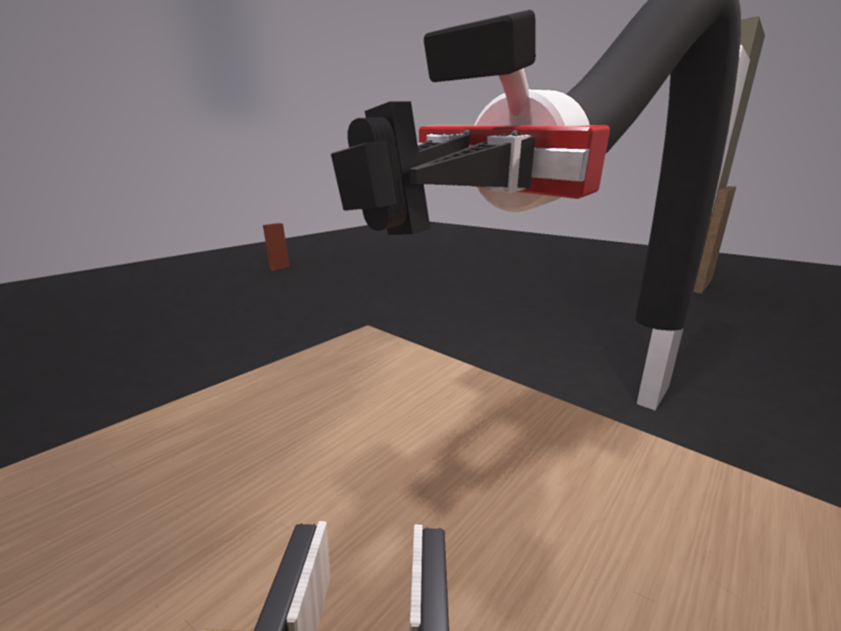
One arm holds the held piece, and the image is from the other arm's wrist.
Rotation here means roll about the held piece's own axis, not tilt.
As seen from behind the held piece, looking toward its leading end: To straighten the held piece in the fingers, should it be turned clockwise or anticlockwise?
Anticlockwise
